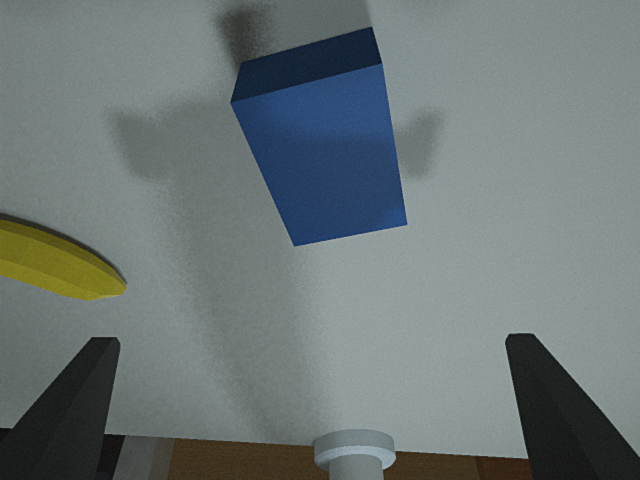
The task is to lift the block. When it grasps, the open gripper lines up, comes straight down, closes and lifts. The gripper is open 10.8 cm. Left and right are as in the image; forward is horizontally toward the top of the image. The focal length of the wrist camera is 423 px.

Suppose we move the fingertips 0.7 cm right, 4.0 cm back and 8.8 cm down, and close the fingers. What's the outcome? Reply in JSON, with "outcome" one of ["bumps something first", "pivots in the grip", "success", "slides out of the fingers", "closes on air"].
{"outcome": "slides out of the fingers"}

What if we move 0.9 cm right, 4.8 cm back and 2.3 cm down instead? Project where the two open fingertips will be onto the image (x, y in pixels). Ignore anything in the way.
(200, 352) and (472, 349)

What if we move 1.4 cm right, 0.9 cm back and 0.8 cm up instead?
(171, 382) and (556, 378)

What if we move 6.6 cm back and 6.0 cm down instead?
(203, 301) and (425, 300)
